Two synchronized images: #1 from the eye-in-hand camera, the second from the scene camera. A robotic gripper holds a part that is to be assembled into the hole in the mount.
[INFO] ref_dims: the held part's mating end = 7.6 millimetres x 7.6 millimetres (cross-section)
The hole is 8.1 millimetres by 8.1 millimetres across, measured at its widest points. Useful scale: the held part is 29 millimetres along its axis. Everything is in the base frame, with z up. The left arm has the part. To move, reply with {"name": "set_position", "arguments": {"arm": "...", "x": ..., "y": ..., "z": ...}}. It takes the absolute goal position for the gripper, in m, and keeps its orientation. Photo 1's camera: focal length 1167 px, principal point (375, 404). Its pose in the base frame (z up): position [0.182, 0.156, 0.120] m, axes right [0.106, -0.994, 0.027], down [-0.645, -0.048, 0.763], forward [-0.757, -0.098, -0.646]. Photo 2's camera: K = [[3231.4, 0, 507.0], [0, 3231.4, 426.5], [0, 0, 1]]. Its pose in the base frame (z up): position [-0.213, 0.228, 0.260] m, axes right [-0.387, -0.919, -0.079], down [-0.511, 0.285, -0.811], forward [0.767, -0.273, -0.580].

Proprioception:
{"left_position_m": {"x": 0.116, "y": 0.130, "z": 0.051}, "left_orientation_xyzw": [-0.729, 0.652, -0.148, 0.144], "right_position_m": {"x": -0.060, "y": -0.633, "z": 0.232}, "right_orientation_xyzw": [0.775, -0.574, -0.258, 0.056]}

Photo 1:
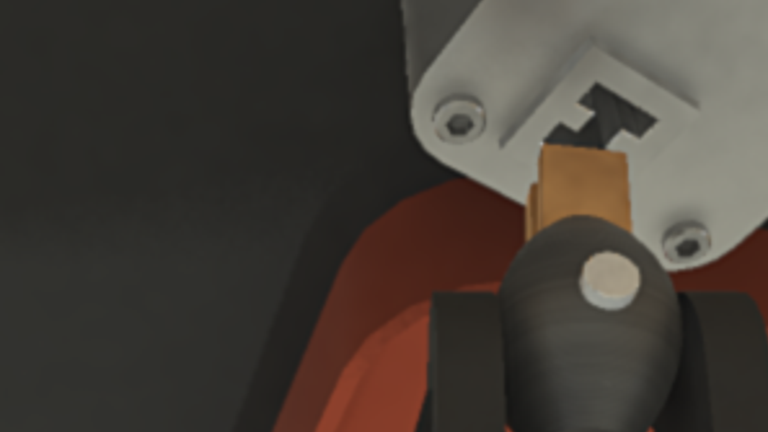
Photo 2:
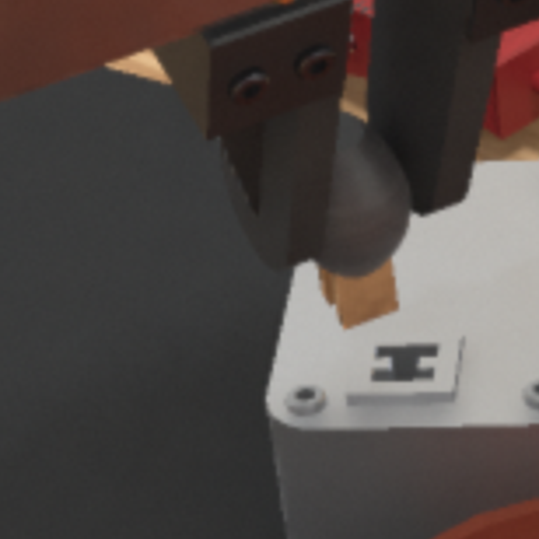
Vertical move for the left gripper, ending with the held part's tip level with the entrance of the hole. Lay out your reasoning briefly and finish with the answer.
Now at {"x": 0.116, "y": 0.130, "z": 0.051}
Move by {"x": 0.000, "y": 0.000, "z": -0.009}
x: 0.116 + 0.000 = 0.116
y: 0.130 + 0.000 = 0.130
z: 0.051 - 0.009 = 0.042
=> {"name": "set_position", "arguments": {"arm": "left", "x": 0.116, "y": 0.130, "z": 0.042}}
